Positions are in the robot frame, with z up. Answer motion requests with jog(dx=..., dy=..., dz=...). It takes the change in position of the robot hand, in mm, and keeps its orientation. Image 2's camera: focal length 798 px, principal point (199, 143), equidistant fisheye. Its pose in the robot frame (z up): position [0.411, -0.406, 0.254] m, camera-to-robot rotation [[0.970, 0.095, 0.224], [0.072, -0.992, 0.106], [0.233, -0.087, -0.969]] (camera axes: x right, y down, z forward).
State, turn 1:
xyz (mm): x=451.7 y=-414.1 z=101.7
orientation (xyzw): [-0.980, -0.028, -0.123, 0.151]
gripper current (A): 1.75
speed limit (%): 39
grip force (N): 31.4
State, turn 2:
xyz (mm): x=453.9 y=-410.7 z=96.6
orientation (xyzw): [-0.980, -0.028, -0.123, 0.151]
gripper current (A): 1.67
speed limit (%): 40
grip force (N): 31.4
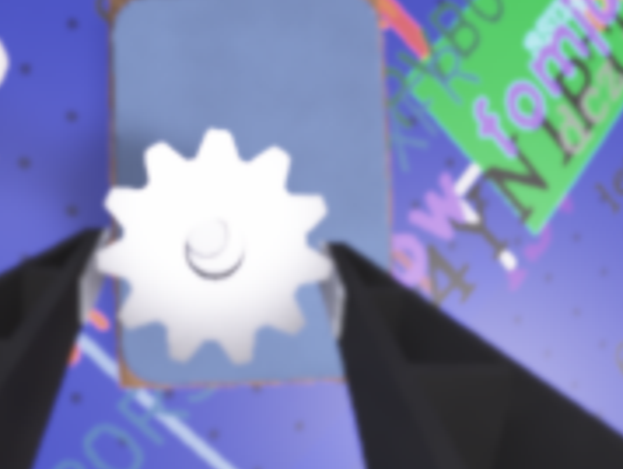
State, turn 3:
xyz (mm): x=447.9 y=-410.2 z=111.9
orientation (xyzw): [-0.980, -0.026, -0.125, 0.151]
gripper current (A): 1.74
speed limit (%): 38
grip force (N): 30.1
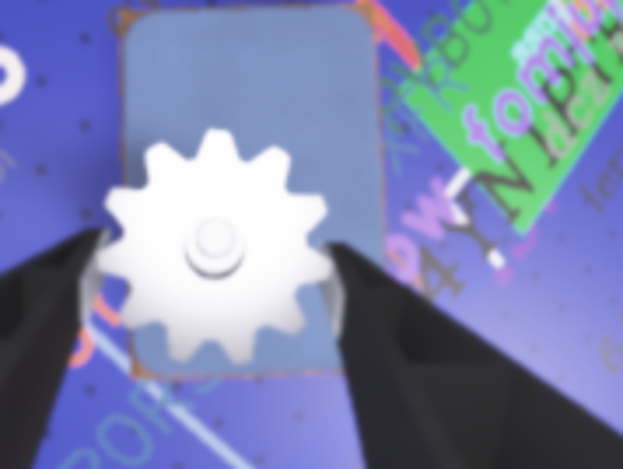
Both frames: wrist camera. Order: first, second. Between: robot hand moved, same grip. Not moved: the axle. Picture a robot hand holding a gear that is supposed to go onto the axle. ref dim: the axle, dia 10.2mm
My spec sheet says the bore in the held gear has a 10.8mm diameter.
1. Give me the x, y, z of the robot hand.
x=447.9 y=-410.2 z=111.9

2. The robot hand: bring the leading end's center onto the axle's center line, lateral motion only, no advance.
jog(dx=0.1, dy=0.0, dz=0.0)

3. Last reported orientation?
[-0.980, -0.026, -0.125, 0.151]

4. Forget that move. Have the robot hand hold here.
jog(dx=0.0, dy=0.0, dz=0.0)
